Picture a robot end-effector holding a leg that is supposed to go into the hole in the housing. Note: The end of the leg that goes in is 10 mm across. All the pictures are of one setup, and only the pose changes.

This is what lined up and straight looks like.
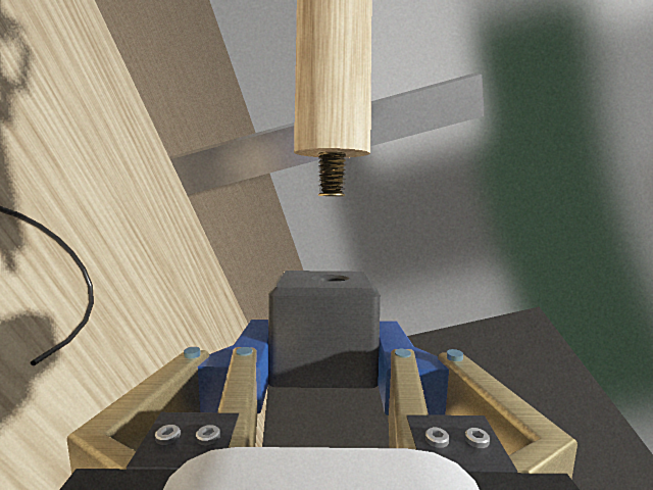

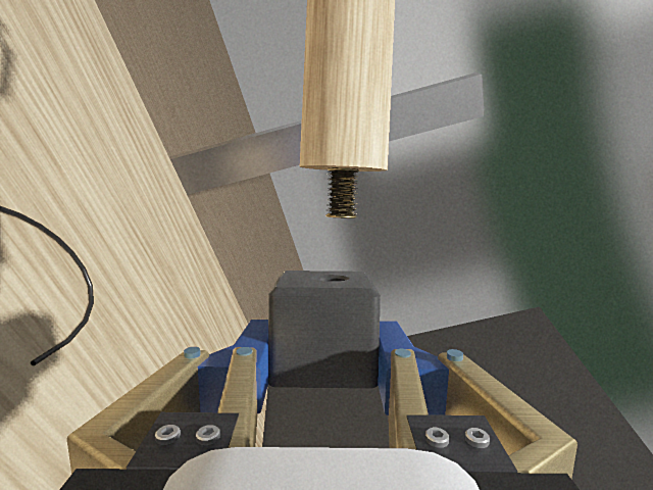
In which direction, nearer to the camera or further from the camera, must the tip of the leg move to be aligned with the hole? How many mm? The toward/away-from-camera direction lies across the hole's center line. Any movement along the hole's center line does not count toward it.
Further, 18 mm
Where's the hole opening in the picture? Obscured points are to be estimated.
(330, 277)

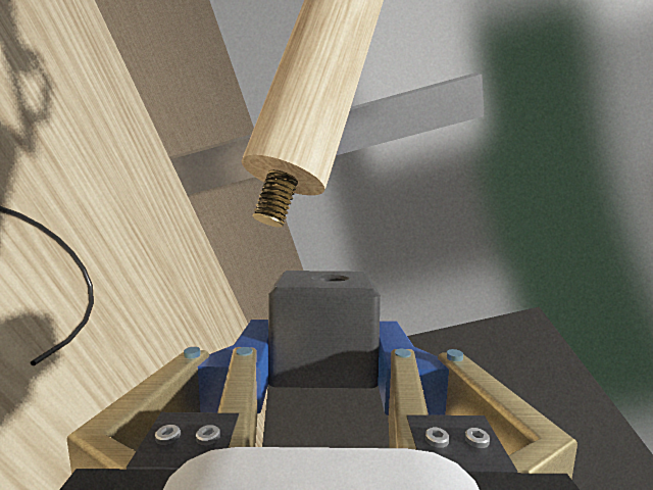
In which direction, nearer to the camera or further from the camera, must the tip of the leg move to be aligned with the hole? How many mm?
Further, 22 mm
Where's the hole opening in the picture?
(330, 277)

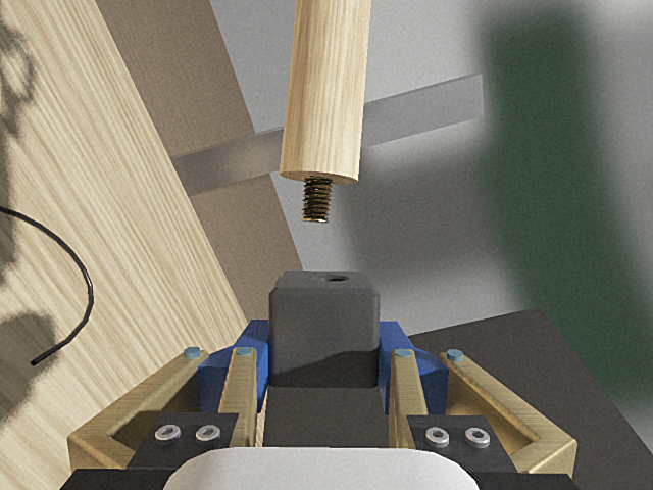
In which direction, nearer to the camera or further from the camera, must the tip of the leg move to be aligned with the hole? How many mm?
Further, 6 mm
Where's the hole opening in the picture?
(330, 277)

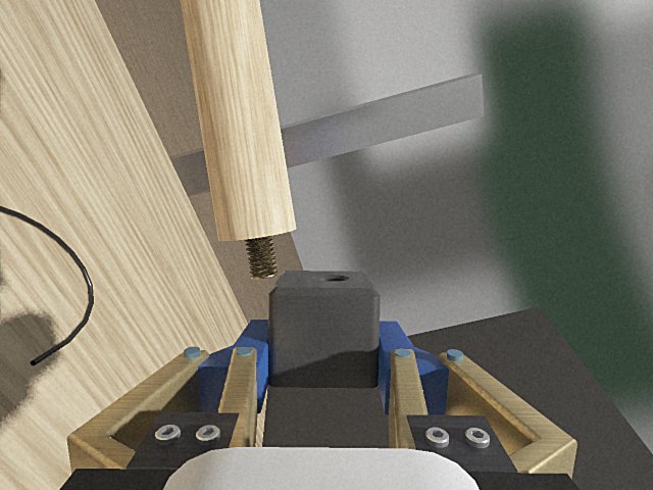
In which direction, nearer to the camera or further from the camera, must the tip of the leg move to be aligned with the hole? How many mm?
Further, 3 mm
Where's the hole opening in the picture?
(330, 277)

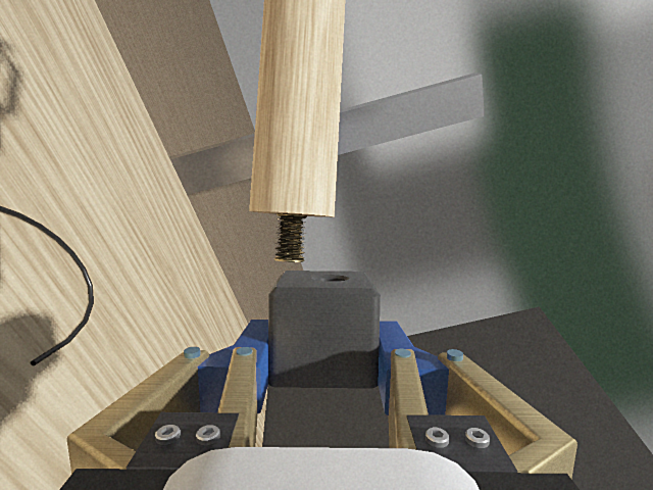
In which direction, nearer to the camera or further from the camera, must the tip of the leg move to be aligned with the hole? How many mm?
Further, 16 mm
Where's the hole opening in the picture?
(330, 277)

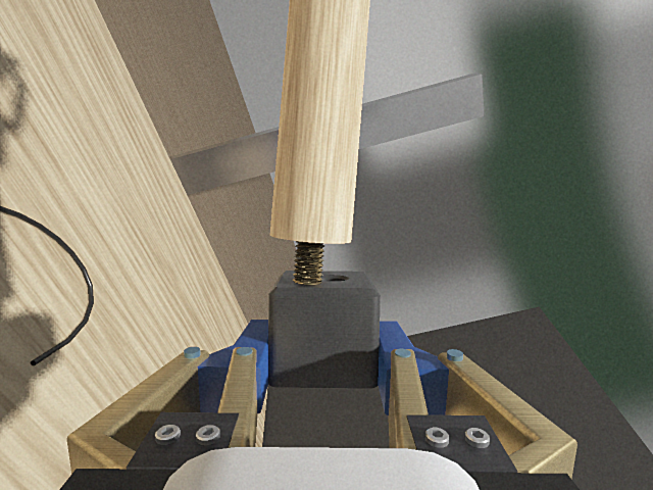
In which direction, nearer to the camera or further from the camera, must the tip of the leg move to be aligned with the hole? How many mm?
Further, 11 mm
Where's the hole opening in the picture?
(330, 277)

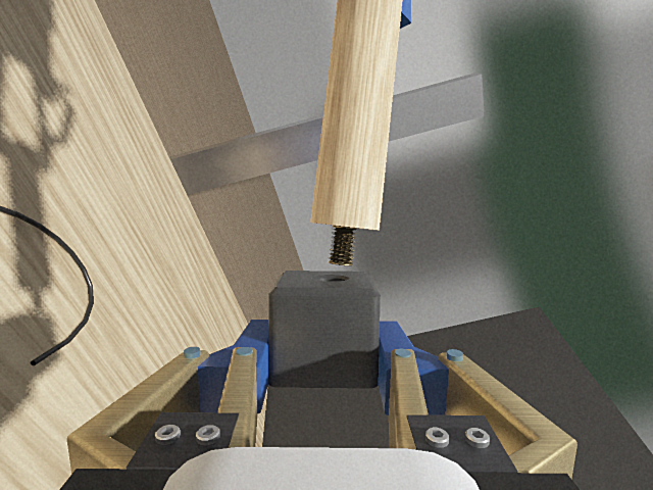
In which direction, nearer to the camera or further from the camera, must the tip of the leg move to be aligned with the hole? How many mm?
Nearer, 12 mm
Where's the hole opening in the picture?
(330, 277)
